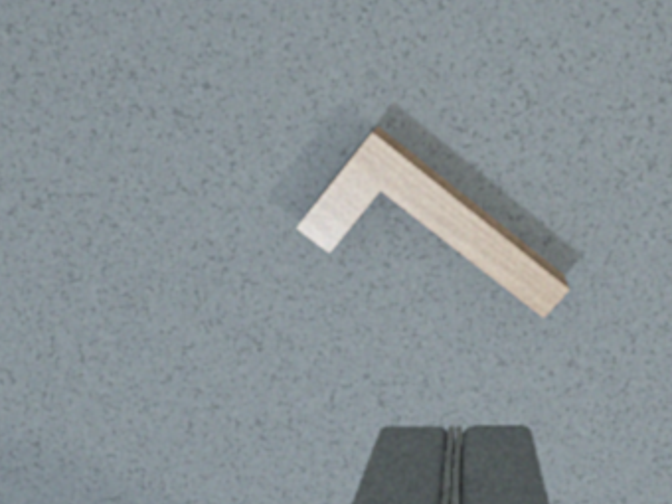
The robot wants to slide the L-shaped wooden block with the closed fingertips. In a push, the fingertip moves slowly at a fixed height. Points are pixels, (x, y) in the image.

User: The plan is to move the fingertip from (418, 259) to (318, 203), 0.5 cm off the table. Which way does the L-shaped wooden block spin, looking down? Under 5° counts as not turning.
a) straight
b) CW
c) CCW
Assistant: b
